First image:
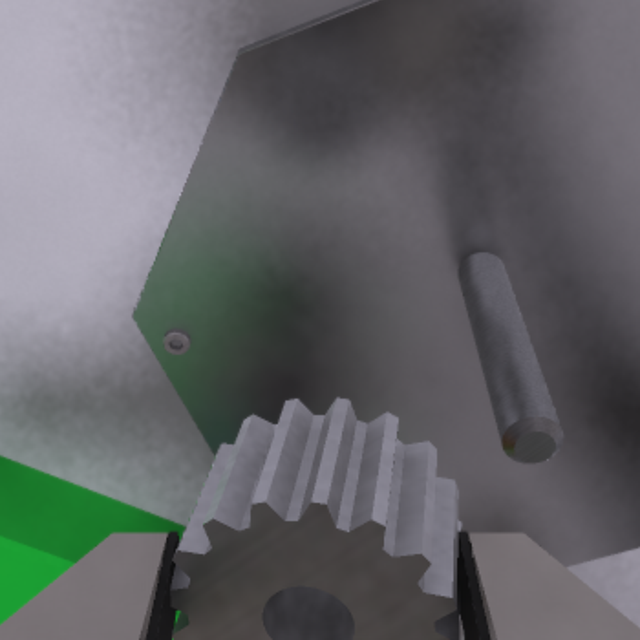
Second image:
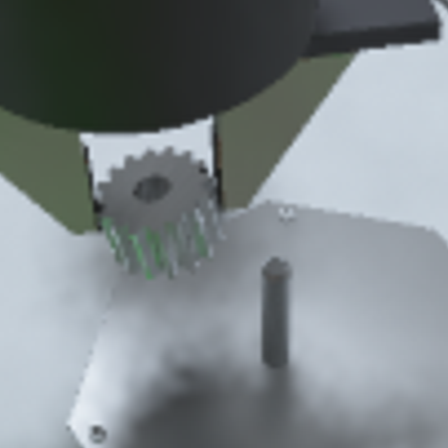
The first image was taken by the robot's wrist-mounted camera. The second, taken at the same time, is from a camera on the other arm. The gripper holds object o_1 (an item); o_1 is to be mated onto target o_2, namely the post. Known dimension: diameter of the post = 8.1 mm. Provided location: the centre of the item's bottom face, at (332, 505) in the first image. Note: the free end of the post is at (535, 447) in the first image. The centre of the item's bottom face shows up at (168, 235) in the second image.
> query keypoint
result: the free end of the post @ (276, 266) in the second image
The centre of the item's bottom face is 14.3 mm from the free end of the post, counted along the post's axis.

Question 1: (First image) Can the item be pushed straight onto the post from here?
Not yet. Swing the item's rear end 8 degrees right and 7 degrees farther from the camera, pivoting on its leading end. Shift the item 25.3 mm right and 9.3 mm farther from the camera. Then slide it straight on.
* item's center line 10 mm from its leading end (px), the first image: (319, 570)
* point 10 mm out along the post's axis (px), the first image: (552, 505)
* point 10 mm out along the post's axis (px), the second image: (276, 242)
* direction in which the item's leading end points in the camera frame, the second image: [0.17, 0.60, 0.78]
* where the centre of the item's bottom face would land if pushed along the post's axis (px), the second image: (172, 269)
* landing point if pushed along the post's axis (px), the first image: (331, 421)
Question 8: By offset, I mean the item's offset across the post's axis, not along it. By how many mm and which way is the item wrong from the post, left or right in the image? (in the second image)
26.9 mm left
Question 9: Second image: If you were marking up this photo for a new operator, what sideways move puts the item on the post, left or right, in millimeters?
Right, 26.9 mm
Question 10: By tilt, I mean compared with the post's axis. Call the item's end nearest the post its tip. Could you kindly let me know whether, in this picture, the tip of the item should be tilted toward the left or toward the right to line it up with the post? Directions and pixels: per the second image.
The tip should be tilted toward the left.
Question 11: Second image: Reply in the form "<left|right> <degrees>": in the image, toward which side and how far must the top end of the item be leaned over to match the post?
right 10
